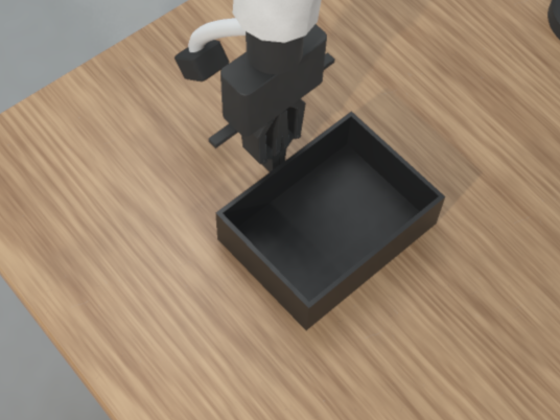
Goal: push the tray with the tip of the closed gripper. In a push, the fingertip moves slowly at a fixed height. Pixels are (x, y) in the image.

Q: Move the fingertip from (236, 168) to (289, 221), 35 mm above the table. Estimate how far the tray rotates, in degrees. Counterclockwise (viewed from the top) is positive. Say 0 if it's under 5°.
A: 18
